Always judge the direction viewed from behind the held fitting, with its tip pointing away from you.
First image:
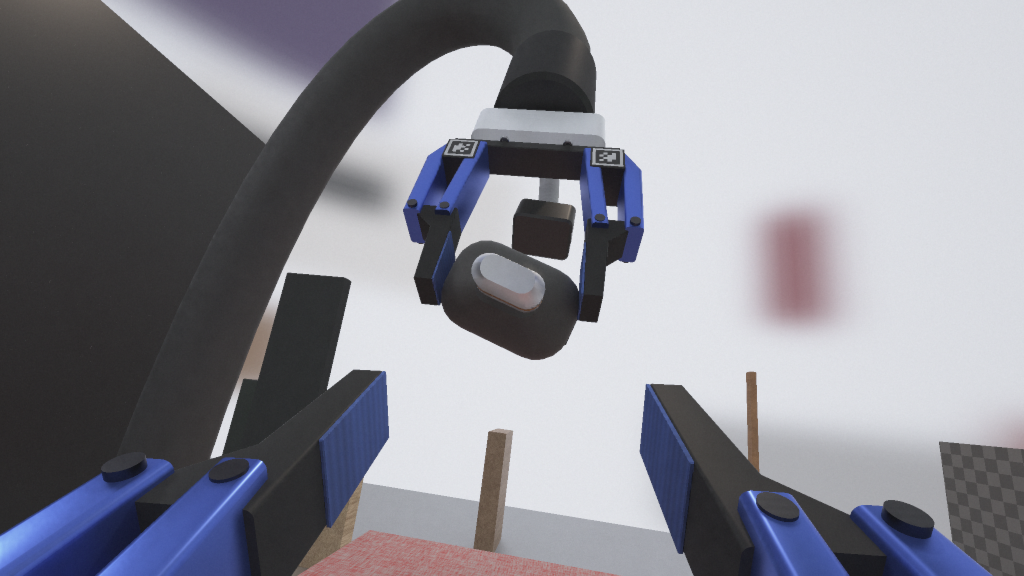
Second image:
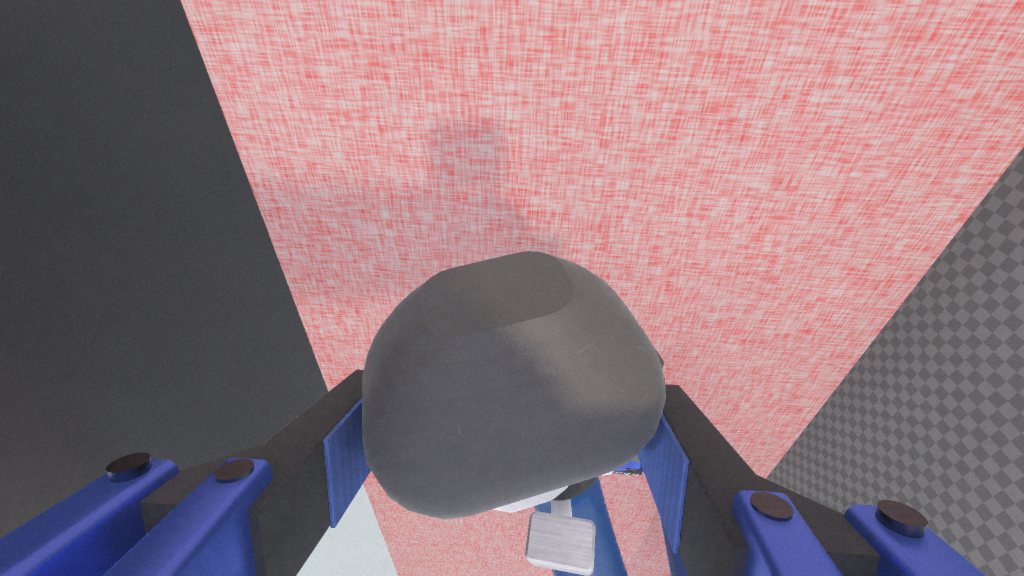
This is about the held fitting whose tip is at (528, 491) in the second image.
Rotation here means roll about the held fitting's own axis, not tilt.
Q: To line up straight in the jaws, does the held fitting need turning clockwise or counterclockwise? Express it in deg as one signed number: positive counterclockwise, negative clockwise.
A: -19
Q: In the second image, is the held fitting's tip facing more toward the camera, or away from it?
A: away
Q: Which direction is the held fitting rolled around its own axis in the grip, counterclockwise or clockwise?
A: counterclockwise
